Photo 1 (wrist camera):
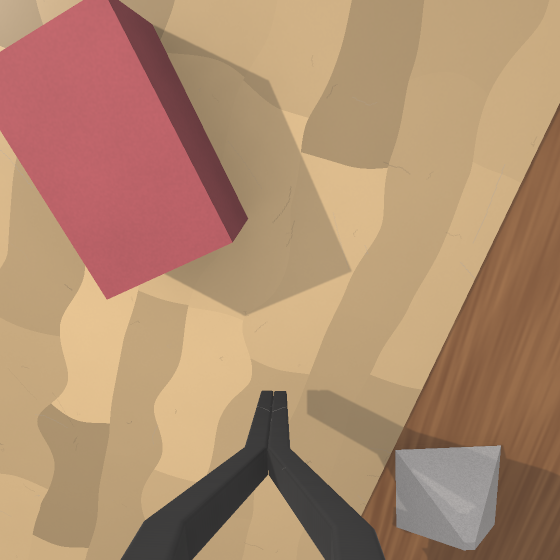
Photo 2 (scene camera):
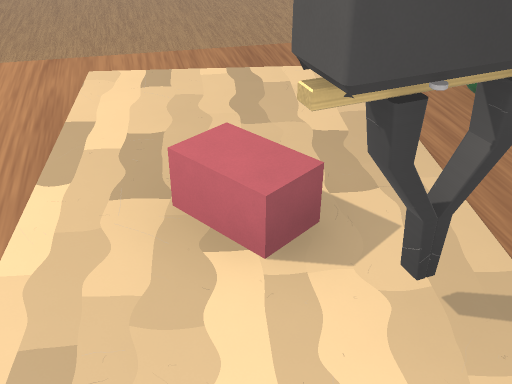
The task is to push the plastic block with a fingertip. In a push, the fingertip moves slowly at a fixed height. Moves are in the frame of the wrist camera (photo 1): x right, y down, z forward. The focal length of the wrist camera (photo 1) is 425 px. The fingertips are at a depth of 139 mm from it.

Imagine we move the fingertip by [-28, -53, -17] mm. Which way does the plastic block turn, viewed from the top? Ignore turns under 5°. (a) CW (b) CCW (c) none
c
